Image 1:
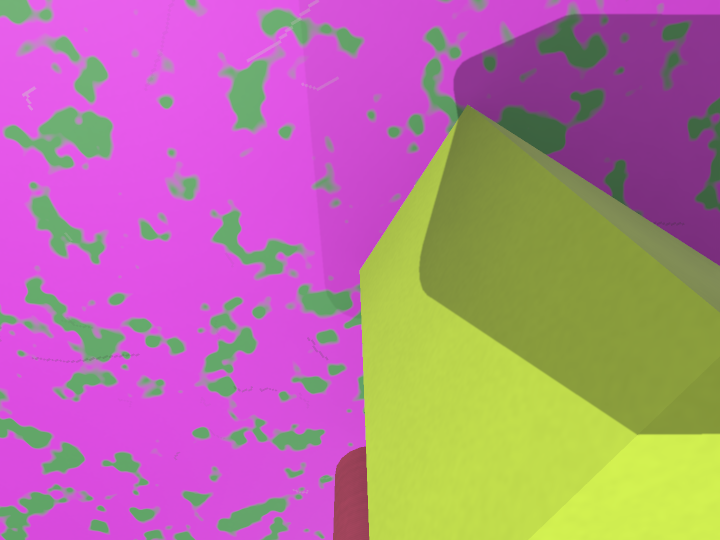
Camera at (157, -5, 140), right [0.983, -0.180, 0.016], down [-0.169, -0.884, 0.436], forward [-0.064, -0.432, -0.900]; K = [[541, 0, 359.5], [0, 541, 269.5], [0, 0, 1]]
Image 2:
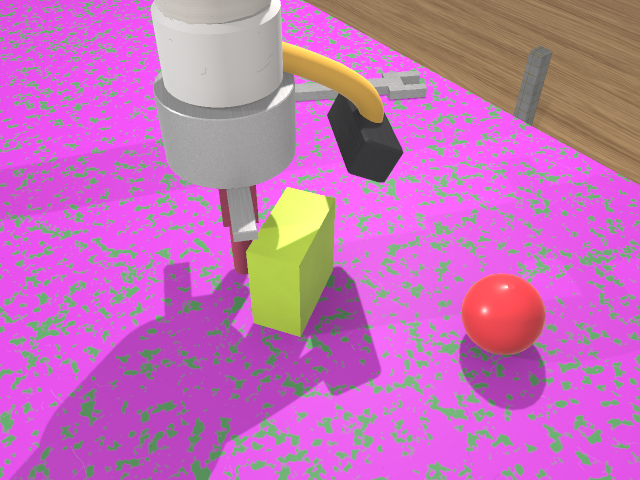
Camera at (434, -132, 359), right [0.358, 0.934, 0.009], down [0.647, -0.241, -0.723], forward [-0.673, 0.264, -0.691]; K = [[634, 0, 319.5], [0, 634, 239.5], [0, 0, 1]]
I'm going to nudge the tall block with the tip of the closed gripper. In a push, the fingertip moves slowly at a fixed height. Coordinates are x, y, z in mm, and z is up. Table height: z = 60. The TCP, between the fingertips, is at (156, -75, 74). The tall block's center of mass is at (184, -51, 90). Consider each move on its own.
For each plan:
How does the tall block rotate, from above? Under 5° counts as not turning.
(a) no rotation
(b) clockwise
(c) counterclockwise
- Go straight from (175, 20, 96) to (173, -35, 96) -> c
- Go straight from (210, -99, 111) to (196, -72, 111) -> a
